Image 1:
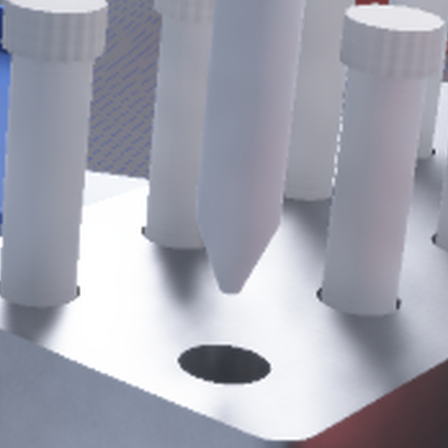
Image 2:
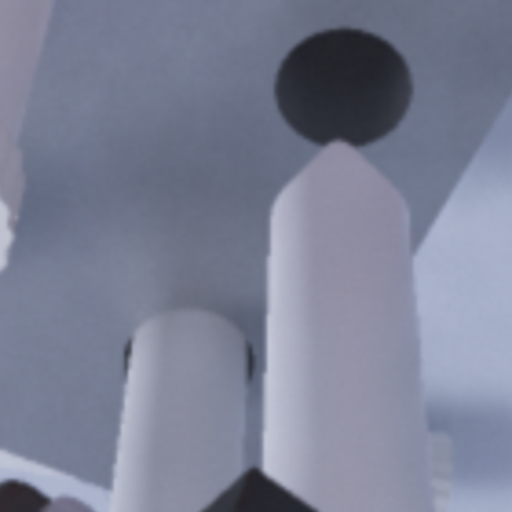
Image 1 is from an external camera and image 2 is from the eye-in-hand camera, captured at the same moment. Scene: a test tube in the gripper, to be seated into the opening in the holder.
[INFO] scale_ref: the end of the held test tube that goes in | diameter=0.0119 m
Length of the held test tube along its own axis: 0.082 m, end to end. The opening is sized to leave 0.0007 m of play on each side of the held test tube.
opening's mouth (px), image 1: (224, 364)
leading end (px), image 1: (230, 290)
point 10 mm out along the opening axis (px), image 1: (231, 299)
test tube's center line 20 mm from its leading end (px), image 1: (244, 156)
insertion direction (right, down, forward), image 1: [-0.09, 0.93, 0.35]
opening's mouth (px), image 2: (343, 89)
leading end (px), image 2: (338, 155)
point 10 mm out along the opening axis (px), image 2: (345, 145)
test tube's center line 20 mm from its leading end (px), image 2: (341, 290)
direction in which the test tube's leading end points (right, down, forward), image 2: [-0.03, -0.36, 0.93]
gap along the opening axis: 11.0 mm
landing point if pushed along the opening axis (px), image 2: (336, 92)
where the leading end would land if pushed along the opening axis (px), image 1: (222, 361)
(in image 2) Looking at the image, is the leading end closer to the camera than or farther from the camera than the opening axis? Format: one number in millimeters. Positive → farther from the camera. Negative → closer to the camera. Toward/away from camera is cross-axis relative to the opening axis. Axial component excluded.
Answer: 0.3
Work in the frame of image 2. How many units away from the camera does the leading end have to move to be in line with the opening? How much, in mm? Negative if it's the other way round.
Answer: -0.3
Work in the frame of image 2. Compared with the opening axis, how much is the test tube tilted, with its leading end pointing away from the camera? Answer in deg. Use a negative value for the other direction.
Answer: 0
